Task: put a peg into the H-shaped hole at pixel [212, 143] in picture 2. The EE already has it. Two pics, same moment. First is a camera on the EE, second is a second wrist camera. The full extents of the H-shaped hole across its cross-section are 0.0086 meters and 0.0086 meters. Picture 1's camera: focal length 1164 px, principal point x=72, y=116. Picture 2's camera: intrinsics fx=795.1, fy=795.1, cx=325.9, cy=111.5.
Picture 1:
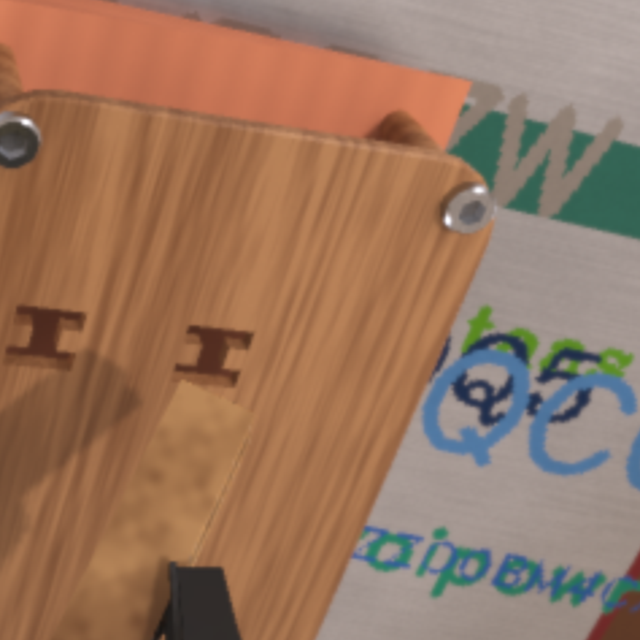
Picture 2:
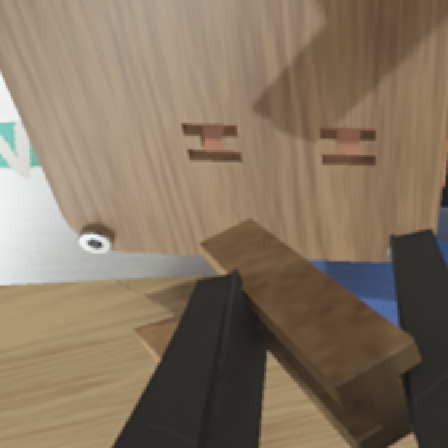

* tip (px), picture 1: x=217, y=409
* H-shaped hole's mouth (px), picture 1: x=212, y=357
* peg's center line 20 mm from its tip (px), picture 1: x=134, y=582
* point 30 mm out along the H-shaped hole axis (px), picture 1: x=285, y=540
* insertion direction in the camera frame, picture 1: [-0.14, -0.43, 0.89]
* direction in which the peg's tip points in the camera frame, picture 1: [0.47, -0.73, 0.49]
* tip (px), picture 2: x=234, y=255
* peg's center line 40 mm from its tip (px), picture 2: x=345, y=359
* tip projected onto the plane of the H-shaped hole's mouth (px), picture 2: x=250, y=166
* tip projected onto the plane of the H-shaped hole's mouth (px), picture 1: x=181, y=316

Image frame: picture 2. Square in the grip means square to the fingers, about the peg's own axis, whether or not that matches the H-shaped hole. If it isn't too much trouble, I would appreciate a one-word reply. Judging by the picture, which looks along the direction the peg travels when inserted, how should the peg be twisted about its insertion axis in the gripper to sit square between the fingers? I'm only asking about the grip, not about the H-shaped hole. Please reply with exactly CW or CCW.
CW

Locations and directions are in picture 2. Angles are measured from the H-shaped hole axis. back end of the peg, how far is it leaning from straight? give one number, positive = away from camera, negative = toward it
-44°

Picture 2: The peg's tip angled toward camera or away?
away

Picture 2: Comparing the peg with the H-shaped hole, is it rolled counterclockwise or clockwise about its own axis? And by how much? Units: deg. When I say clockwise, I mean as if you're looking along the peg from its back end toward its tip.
counterclockwise, 12°

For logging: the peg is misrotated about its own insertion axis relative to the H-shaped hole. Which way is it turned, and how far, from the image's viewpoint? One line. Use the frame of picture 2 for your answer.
counterclockwise 12 degrees

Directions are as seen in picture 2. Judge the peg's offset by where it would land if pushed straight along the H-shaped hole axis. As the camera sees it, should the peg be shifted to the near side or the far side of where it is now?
the near side

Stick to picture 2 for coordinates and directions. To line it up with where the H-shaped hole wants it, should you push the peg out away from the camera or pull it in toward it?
Pull in

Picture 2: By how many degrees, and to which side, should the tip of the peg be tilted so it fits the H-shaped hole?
17° to the right

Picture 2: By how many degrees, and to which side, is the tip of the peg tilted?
17° to the left

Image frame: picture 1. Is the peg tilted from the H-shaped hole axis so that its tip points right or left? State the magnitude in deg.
right, 44°

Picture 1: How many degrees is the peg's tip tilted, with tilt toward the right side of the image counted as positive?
44°
